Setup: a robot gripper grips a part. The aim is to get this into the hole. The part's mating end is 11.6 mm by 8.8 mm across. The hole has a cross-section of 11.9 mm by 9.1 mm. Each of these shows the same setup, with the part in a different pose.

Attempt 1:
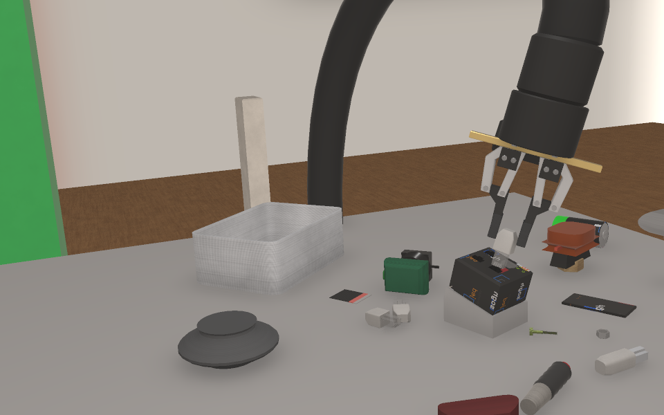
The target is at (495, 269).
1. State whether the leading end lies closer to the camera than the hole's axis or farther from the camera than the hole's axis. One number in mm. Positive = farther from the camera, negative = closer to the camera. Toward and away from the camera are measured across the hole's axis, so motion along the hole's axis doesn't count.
-0.9

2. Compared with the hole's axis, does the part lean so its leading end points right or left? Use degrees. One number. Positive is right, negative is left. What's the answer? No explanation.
-3

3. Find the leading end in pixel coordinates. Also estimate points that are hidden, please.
(498, 266)

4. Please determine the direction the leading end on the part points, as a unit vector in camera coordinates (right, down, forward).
[-0.23, 0.94, 0.24]

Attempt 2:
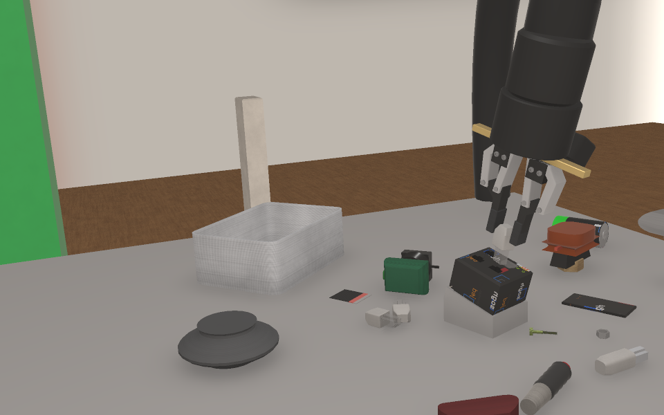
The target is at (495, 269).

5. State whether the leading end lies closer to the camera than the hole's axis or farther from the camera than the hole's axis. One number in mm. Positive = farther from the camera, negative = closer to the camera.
-2.2

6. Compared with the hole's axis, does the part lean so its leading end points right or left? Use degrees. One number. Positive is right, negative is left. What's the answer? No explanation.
3

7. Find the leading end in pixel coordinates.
(499, 262)

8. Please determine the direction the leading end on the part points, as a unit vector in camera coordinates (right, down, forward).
[-0.11, 0.94, 0.33]

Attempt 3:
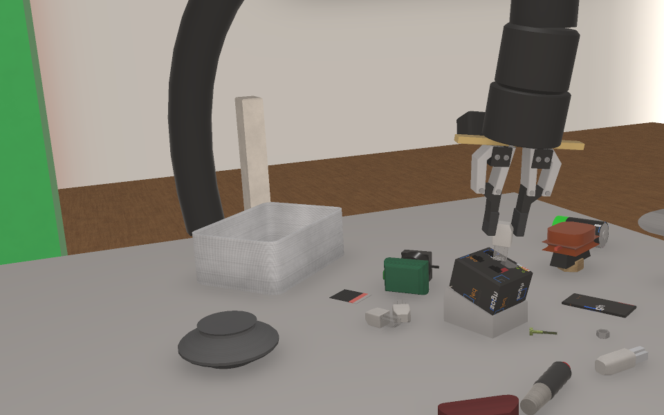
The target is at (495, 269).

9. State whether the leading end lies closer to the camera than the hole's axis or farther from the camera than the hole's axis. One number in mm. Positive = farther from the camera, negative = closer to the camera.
-1.2

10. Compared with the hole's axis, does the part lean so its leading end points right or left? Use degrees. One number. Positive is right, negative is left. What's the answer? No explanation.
7

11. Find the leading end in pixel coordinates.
(499, 259)

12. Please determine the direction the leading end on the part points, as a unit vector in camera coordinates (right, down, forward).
[-0.03, 0.94, 0.33]

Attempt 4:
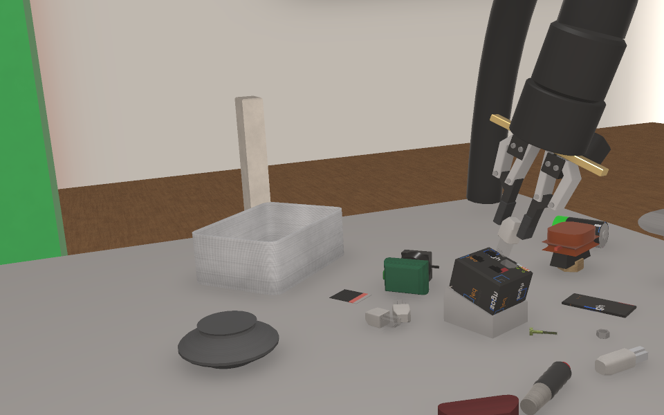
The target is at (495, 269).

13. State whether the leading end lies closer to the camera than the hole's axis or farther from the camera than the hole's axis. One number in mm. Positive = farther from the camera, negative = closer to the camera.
1.8

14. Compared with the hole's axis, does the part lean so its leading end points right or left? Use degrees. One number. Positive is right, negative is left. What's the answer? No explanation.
-6

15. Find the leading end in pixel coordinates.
(502, 253)

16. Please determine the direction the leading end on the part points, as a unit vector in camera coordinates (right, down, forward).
[-0.23, 0.88, 0.42]

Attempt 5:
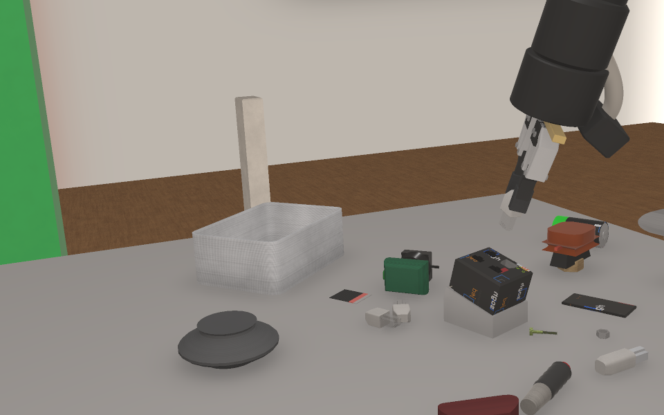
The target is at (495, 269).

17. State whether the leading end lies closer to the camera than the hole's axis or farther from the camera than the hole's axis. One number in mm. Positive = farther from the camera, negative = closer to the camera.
2.8

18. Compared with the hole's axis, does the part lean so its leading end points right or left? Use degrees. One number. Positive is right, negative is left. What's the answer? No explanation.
-5

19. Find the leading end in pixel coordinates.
(505, 227)

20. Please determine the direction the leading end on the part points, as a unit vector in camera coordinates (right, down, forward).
[-0.20, 0.86, 0.46]

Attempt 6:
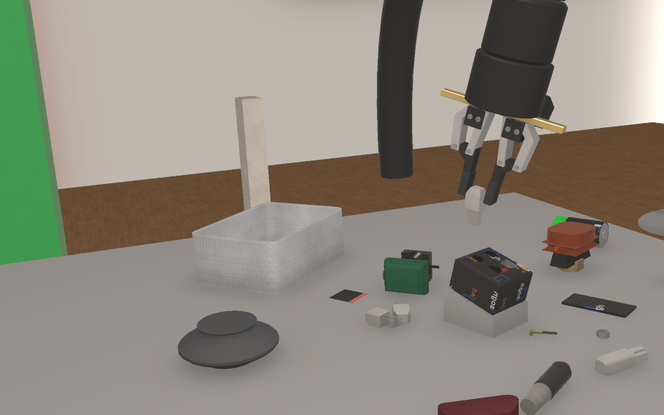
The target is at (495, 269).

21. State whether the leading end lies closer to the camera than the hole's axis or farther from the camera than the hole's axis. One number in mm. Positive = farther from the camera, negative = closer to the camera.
19.2

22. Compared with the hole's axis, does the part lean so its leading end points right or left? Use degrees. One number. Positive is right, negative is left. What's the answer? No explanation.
6

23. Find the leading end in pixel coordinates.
(473, 223)

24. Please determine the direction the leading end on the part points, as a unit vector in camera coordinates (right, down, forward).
[-0.03, 0.93, 0.36]

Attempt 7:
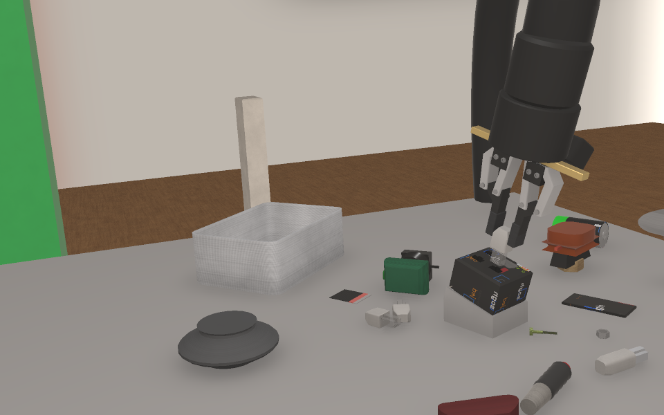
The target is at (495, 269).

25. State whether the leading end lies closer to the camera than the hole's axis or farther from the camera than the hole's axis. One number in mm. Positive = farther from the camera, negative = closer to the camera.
0.0

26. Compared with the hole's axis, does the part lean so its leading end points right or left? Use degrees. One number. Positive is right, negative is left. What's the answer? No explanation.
0

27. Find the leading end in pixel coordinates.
(497, 262)

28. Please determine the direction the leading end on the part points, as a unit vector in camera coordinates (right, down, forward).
[-0.12, 0.90, 0.43]

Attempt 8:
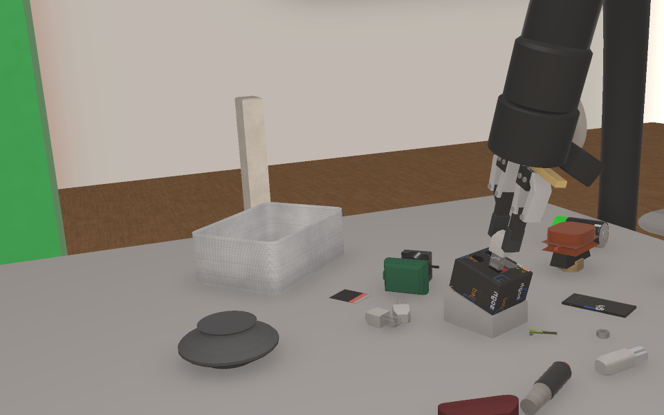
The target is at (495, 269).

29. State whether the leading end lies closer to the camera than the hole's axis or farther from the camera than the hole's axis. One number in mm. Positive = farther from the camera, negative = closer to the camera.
0.0

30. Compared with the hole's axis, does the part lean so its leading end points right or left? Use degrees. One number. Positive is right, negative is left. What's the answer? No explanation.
0

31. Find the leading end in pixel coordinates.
(496, 266)

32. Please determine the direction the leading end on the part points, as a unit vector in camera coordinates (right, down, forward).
[-0.12, 0.90, 0.43]
